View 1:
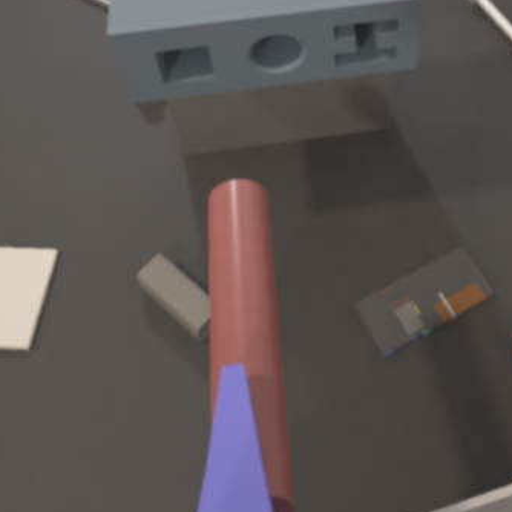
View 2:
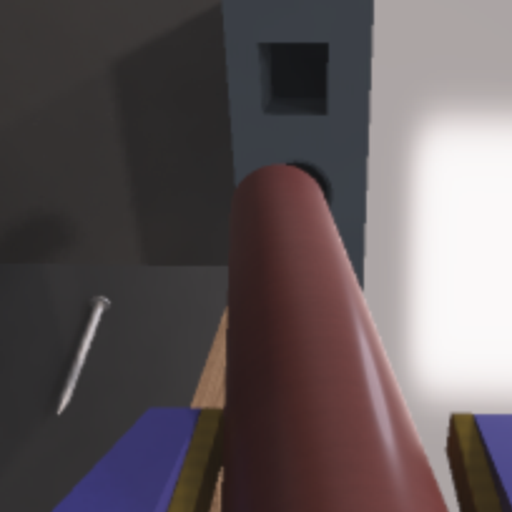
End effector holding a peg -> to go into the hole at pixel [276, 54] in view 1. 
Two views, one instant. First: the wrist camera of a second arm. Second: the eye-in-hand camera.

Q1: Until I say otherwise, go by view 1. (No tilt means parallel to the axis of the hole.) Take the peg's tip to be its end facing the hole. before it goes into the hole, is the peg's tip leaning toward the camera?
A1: no

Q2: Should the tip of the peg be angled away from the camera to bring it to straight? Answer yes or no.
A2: no

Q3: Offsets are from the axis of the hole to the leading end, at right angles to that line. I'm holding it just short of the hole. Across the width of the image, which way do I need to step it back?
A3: To the right.

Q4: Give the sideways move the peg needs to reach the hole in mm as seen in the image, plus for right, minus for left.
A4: +16.4 mm
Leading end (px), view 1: (238,199)
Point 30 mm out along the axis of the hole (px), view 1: (283,123)
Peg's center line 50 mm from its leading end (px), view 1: (245,349)
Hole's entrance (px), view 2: (296,194)
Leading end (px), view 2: (278,210)
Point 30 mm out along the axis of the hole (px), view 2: (287,234)
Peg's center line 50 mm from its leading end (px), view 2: (306,368)
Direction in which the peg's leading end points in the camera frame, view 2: [-0.14, -0.46, 0.88]
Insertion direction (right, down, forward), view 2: [0.03, -0.46, 0.89]
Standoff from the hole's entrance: 56.7 mm
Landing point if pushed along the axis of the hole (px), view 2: (298,139)
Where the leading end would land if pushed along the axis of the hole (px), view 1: (230,58)
